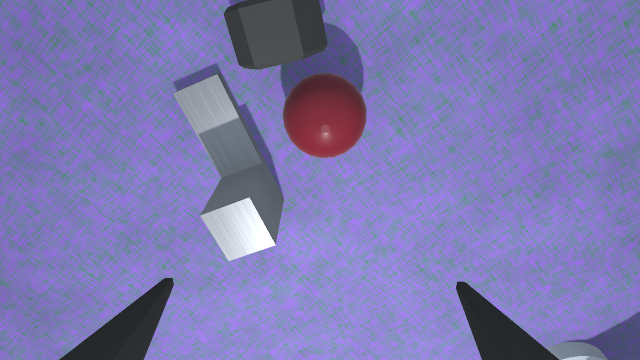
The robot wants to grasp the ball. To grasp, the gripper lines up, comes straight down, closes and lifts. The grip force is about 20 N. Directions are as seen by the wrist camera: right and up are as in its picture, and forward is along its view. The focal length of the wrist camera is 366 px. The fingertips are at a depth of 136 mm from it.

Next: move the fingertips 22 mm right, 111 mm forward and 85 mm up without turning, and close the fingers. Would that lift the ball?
Yes

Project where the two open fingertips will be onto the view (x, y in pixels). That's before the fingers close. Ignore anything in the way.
(272, 109) and (427, 111)
